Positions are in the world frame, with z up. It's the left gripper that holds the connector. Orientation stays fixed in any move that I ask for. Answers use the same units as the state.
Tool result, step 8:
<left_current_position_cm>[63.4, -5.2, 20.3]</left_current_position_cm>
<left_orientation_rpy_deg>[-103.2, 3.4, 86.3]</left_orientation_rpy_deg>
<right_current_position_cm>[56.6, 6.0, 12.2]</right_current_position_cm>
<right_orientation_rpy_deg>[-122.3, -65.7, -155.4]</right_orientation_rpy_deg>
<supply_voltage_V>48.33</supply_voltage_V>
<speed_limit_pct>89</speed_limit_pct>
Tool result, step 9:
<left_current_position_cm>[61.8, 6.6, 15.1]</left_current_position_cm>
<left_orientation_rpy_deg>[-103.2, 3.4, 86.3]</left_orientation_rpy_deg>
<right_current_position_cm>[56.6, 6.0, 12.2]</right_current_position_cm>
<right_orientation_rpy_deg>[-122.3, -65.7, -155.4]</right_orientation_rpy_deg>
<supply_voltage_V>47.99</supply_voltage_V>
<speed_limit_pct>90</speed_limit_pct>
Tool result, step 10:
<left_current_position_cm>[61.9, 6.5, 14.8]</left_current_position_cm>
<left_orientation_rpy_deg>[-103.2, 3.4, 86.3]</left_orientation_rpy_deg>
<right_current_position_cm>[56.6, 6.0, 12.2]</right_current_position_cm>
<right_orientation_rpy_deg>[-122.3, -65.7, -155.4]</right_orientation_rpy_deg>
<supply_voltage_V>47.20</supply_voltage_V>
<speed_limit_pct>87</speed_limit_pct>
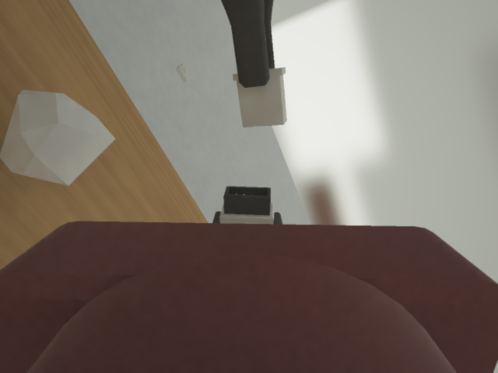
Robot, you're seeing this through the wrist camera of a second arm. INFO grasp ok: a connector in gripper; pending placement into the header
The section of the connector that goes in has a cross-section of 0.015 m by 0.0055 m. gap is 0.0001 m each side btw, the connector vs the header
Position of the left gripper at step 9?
[61.8, 6.6, 15.1]

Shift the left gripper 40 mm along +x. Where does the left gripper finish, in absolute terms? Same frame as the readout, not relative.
[65.9, 6.5, 14.8]
